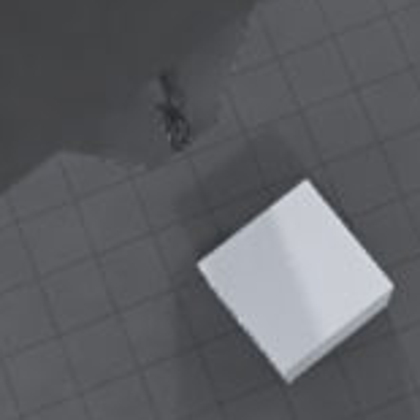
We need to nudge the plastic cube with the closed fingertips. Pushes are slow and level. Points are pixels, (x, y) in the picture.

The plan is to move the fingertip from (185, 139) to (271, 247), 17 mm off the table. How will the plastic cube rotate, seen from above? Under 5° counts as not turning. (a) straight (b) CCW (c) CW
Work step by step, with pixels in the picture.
In the picture, it goes mostly down.
The center of mass is at (296, 285).
The push's line passes through the center of mass.
Pushing down, through the center of mass, slides it with almost no turn.
Answer: a
